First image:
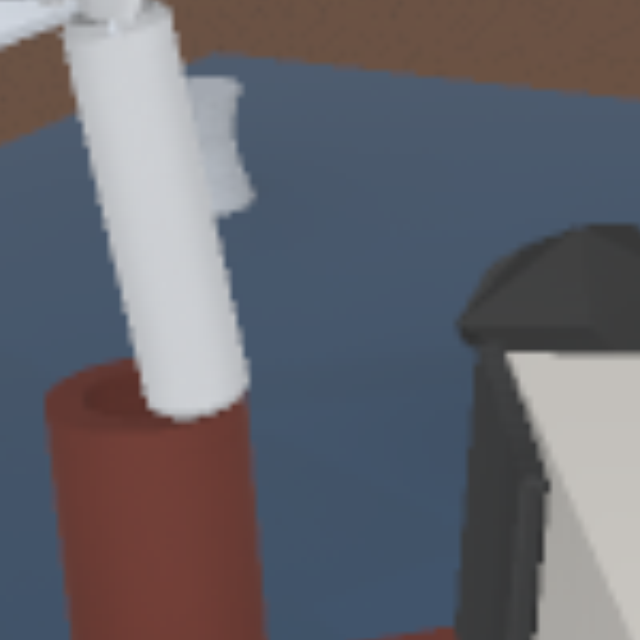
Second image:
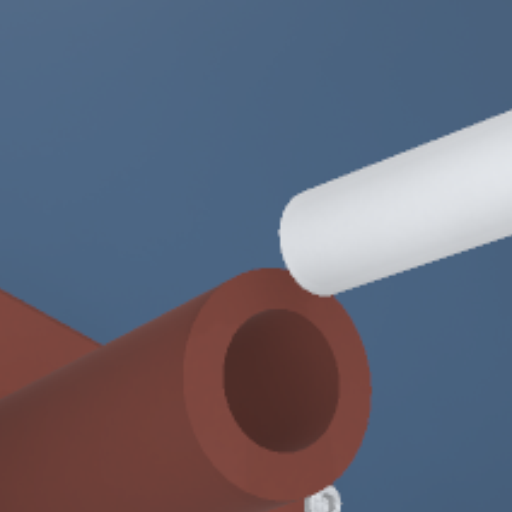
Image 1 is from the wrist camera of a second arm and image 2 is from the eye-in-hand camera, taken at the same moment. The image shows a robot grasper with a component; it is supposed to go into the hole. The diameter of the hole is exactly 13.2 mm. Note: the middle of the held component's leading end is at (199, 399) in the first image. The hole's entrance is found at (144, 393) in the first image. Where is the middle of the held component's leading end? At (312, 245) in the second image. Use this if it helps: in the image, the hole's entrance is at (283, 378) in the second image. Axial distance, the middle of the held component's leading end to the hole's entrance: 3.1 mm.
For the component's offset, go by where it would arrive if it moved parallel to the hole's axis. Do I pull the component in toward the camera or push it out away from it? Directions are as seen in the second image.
Pull it in toward the camera, 6 mm.

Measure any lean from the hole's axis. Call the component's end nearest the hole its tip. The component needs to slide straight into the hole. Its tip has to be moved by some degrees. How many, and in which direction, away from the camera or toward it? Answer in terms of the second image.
4.3 degrees, away from the camera.

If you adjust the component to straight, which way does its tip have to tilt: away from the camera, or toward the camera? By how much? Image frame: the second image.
Away from the camera, 4.3 degrees

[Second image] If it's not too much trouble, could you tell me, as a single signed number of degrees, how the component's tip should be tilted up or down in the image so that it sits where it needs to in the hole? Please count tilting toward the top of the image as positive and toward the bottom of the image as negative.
-5.3°

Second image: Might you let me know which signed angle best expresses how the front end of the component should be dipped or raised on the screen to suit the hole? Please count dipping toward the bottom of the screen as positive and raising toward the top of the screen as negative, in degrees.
+5.3°
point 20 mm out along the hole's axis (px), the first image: (126, 211)
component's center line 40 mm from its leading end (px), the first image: (115, 20)
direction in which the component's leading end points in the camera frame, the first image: [0.23, 0.89, 0.39]
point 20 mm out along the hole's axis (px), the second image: (430, 314)
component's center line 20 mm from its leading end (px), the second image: (469, 187)
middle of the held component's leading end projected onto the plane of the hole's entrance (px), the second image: (292, 255)
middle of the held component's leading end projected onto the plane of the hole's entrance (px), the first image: (202, 428)
